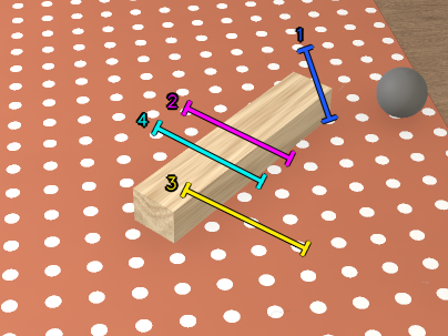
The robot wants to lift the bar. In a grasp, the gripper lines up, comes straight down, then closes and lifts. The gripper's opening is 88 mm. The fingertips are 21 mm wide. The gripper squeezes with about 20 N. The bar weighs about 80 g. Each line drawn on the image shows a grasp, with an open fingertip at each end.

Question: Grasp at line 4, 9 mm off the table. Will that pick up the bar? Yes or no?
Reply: Yes
